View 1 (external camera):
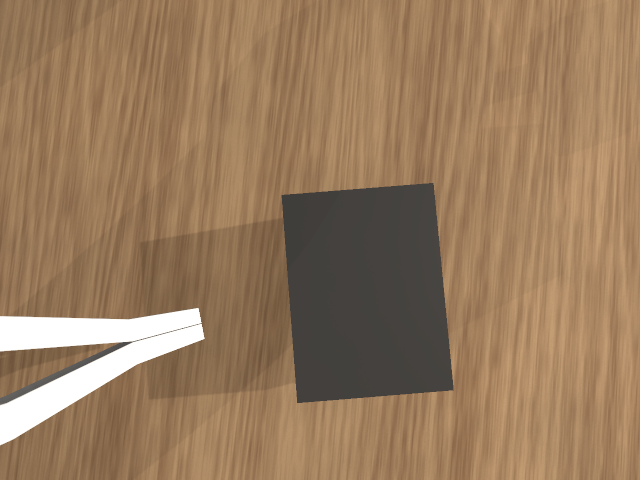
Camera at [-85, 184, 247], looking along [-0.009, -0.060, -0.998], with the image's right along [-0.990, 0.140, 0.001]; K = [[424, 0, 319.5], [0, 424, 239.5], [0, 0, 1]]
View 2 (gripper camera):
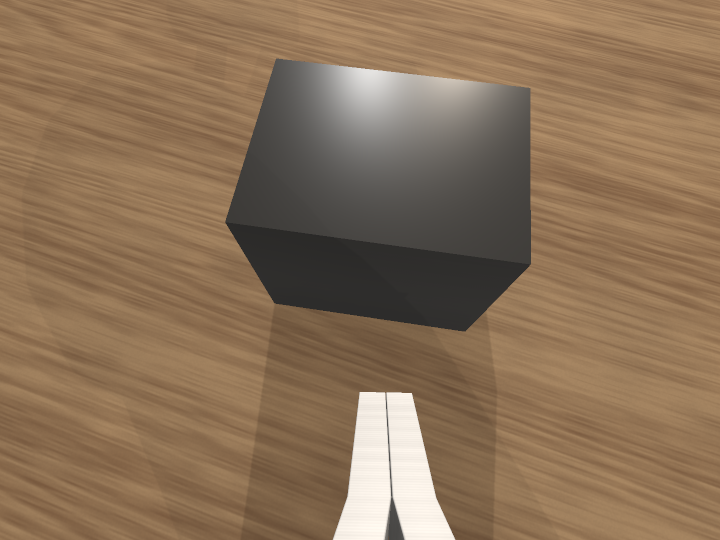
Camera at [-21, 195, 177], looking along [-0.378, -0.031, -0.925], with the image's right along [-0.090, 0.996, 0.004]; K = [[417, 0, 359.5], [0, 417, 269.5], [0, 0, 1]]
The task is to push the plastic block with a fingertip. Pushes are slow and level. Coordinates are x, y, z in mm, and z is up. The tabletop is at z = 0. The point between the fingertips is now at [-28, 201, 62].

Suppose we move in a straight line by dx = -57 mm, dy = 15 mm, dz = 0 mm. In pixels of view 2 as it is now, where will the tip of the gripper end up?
[445, 227]

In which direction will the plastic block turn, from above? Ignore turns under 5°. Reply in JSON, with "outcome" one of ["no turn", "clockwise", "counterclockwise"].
{"outcome": "counterclockwise"}
